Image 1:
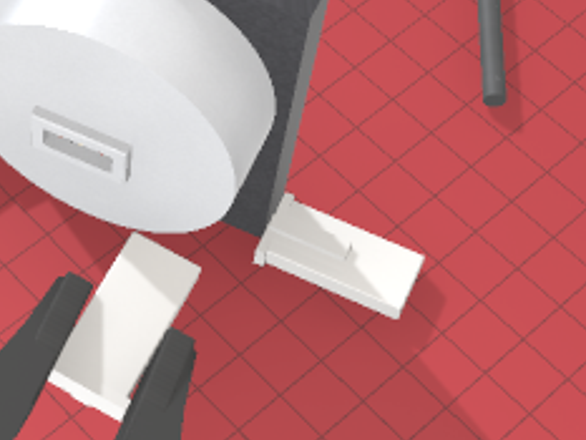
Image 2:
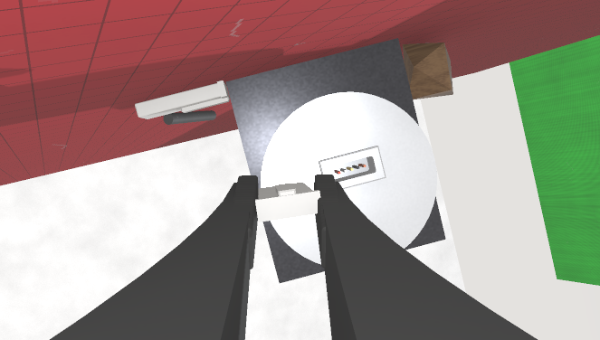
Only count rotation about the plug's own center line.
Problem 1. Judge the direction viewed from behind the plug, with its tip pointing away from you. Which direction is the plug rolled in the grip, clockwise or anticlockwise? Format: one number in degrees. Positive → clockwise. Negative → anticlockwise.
-7

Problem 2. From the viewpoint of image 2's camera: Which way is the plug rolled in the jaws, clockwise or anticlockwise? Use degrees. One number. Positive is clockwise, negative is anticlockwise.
-7

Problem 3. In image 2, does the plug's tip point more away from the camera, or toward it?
Away

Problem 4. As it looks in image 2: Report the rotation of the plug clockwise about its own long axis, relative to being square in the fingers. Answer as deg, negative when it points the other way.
-7
